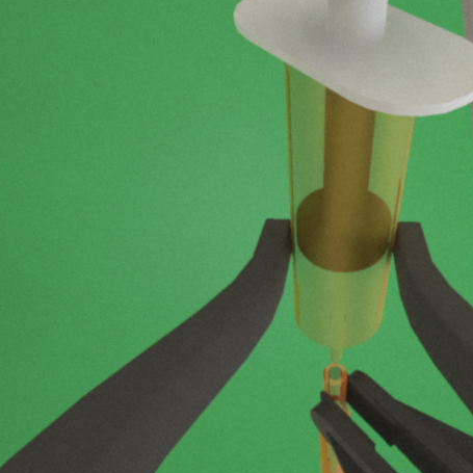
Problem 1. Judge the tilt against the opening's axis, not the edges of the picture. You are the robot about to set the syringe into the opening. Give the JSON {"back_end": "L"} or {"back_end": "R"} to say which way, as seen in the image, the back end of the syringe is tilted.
{"back_end": "R"}

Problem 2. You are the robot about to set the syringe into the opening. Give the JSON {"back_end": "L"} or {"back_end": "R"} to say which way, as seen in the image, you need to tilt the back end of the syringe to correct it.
{"back_end": "L"}

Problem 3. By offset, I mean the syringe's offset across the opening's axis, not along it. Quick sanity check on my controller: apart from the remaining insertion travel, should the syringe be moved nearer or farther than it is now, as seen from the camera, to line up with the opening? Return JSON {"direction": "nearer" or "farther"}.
{"direction": "farther"}

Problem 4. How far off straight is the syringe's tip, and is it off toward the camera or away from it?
4°, toward the camera

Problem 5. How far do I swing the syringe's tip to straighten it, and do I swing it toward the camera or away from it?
4°, away from the camera
